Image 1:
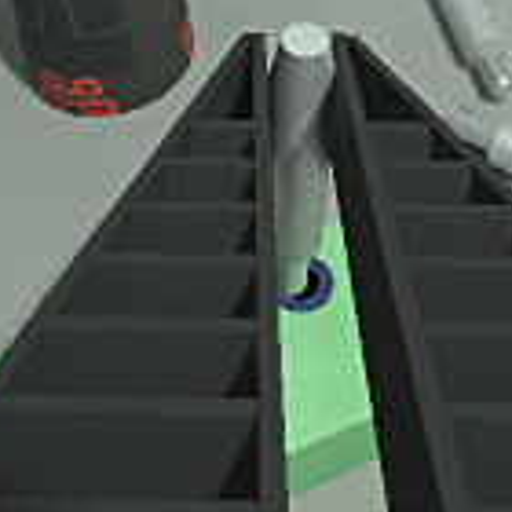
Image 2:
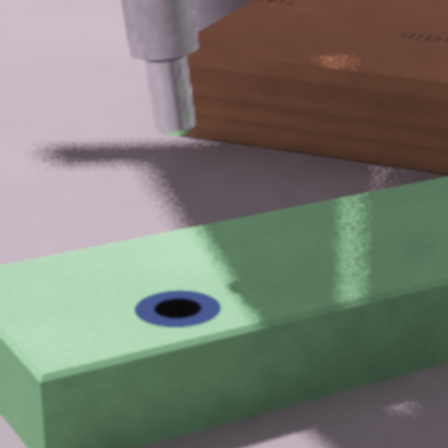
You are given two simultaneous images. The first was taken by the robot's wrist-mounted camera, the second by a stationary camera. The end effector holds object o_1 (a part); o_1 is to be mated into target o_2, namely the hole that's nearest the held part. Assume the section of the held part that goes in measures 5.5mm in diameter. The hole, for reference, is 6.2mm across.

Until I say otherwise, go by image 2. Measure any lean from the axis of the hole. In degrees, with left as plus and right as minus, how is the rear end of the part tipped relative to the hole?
+7°
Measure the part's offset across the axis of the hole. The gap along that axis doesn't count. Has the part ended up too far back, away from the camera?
Yes
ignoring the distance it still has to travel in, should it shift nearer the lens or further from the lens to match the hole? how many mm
nearer the lens, 13.3 mm
